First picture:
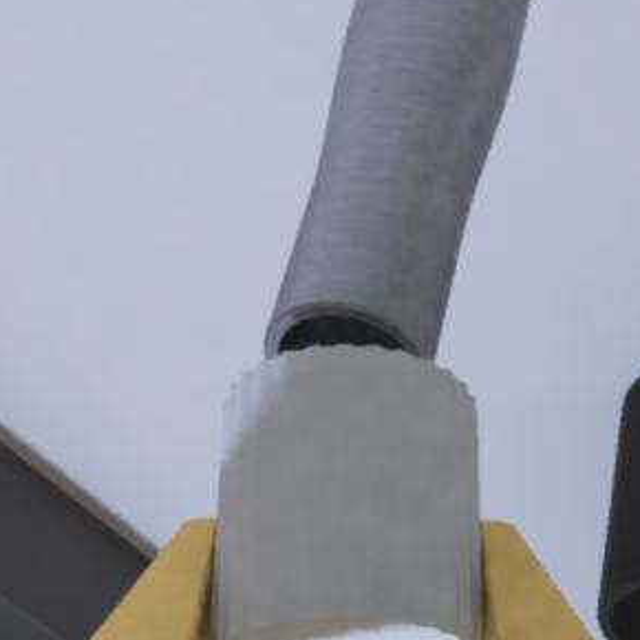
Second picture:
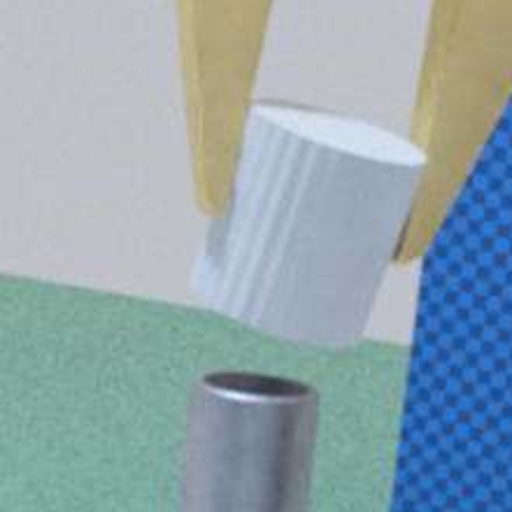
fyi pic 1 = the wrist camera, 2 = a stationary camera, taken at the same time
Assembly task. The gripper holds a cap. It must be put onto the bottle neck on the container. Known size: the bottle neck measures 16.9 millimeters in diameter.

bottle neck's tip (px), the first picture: x=346, y=366
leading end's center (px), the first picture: x=351, y=414
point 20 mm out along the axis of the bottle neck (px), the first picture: x=302, y=528
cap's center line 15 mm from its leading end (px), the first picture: x=348, y=562
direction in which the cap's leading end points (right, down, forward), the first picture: [0.00, -0.92, 0.39]
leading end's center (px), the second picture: x=275, y=309
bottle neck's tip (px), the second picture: x=256, y=384
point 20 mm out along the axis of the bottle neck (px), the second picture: x=273, y=231
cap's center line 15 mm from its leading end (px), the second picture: x=312, y=202
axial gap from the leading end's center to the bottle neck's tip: 0.0093 m
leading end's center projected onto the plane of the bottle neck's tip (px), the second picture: x=267, y=378
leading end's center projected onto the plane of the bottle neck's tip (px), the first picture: x=370, y=340
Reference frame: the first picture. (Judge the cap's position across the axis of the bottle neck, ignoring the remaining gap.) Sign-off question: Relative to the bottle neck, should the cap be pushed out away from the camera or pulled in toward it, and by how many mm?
Out away from the camera, 4.5 mm
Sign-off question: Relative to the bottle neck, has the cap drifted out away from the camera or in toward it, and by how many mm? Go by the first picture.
In toward the camera, 4.5 mm
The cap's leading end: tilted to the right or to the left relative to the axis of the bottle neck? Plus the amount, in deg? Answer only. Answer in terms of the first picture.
11.9° left
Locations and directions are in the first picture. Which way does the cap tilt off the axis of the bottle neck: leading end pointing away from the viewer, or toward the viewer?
toward
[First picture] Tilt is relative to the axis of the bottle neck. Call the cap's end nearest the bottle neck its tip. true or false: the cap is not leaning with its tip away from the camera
true
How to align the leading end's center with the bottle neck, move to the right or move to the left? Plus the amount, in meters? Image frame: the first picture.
0.0016 m left
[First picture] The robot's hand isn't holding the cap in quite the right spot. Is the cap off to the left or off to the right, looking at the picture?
It's off to the right.
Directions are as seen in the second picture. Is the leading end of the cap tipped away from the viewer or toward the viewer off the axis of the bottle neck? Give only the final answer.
away
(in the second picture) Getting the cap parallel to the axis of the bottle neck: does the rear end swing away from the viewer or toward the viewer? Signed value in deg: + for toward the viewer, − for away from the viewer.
-6.8
